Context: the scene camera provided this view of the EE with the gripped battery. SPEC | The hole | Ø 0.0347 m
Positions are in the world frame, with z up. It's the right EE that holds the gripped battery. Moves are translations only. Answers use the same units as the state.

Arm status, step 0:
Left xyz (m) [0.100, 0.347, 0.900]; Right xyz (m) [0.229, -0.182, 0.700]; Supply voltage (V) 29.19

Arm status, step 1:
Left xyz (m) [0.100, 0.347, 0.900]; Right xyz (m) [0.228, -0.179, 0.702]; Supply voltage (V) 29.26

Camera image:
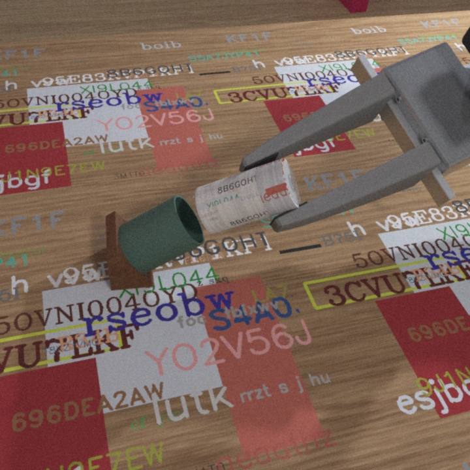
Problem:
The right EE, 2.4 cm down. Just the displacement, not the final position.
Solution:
[0.000, 0.000, -0.024]
